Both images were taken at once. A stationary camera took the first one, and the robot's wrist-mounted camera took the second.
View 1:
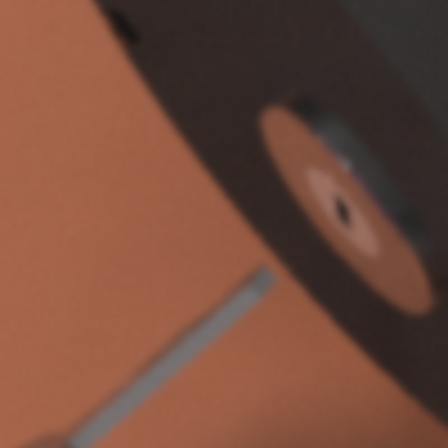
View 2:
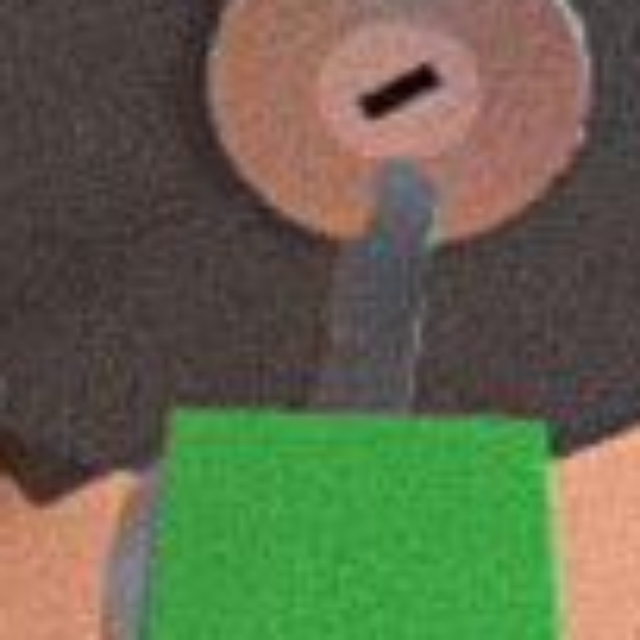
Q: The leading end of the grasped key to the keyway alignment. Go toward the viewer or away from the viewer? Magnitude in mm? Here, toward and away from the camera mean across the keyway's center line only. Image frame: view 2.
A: 0.0 mm

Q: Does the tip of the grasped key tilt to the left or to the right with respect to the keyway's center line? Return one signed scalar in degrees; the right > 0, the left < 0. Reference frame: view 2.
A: 5

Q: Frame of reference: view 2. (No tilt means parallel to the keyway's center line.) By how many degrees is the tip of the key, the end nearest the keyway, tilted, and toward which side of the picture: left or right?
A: 5° to the right

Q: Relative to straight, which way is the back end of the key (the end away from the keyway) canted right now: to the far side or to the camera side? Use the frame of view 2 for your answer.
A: Far side

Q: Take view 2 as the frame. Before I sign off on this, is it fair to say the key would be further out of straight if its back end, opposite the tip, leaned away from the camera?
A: Yes

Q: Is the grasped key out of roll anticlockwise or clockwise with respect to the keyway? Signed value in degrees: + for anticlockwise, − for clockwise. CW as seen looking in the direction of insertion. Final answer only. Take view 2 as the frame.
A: -33

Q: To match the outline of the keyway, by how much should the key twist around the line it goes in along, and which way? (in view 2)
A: Anticlockwise, 33°.
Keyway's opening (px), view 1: (343, 212)
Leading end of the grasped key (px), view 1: (270, 271)
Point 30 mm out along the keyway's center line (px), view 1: (132, 382)
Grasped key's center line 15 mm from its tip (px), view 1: (166, 362)
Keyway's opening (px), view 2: (398, 92)
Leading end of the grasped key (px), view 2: (397, 168)
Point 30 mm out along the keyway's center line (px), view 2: (396, 330)
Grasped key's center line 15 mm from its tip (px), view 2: (375, 299)
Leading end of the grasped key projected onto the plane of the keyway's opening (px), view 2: (398, 92)
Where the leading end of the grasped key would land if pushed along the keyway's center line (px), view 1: (343, 212)

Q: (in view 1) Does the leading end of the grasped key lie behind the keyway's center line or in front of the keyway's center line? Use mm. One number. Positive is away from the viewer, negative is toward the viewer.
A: 0.0

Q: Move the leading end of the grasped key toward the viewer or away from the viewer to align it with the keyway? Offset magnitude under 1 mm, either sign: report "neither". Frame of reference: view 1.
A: neither
